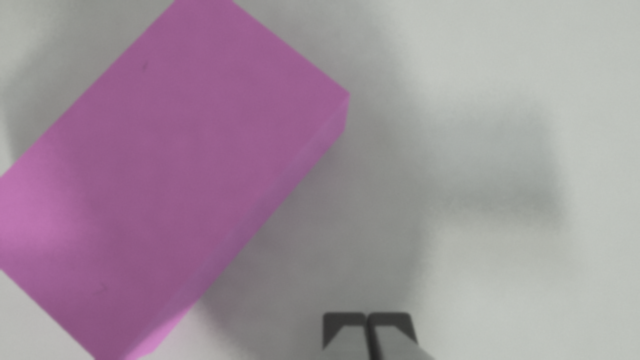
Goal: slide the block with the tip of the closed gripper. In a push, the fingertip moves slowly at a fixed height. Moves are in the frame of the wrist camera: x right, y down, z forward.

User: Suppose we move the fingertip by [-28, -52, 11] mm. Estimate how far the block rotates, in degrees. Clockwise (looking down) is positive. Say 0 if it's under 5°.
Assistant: -32
